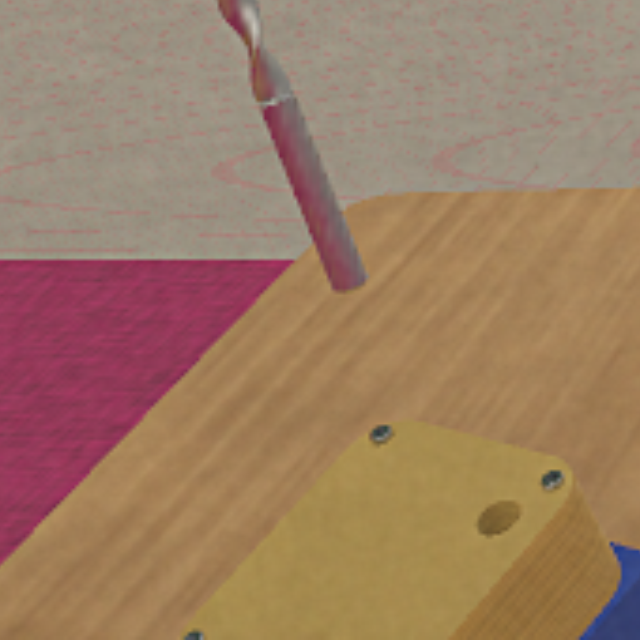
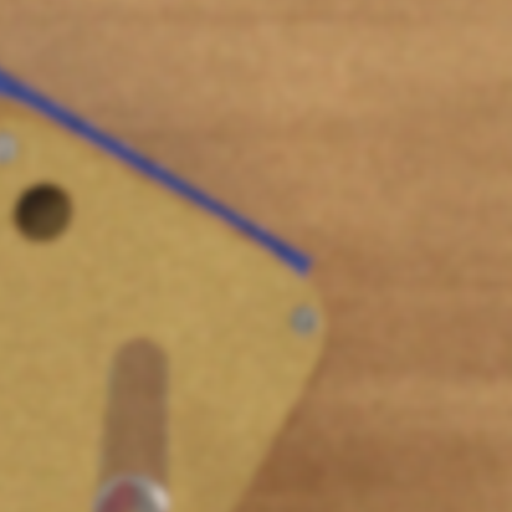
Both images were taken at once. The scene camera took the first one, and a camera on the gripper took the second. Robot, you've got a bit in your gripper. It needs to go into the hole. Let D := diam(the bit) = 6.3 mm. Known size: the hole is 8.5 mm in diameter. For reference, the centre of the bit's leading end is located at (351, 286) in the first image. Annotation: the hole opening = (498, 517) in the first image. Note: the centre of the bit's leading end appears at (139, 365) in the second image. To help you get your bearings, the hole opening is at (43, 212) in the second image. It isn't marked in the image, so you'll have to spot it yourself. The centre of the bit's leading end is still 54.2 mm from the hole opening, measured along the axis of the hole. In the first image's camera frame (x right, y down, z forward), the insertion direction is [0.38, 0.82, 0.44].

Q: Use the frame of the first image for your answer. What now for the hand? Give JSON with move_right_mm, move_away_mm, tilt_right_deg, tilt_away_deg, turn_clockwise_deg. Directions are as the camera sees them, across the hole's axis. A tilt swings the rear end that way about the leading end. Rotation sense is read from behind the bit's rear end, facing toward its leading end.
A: {"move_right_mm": 3.4, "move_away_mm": -1.5, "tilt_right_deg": -6, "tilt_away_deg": -14, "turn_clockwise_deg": 0}
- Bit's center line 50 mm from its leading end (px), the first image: (242, 13)
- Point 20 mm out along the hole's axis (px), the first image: (453, 432)
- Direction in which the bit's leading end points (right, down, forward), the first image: [0.35, 0.92, 0.19]
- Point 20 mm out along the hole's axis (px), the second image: (72, 248)
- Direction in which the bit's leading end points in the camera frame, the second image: [-0.05, -0.05, 1.00]
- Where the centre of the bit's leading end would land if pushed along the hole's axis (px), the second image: (44, 239)
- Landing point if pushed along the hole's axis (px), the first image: (478, 523)
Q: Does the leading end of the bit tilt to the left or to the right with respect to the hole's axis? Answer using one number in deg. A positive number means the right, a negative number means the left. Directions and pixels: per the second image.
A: 15
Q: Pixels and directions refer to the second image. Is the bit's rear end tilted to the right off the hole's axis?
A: No
